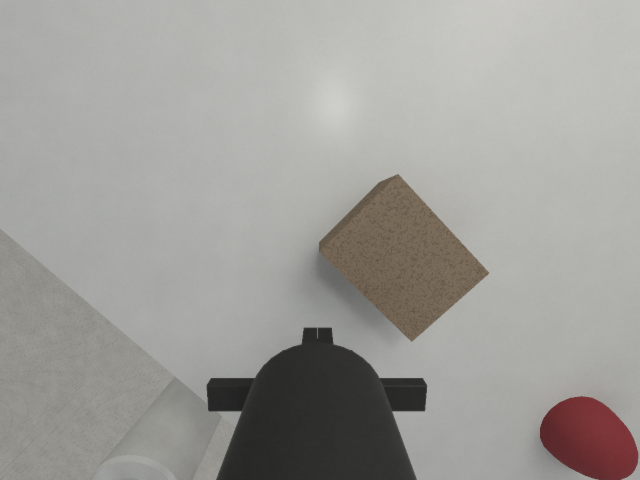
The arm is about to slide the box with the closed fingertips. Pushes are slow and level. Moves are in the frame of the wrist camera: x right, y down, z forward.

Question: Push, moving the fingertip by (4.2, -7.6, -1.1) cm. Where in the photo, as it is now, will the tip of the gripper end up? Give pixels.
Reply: (374, 238)

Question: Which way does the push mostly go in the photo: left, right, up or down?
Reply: up

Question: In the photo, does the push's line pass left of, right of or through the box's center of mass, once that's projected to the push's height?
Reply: Left of it

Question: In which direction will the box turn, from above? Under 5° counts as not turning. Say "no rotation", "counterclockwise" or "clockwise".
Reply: clockwise

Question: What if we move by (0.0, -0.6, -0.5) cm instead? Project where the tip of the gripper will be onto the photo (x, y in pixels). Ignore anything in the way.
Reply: (317, 329)

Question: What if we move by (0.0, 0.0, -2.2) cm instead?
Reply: (317, 348)
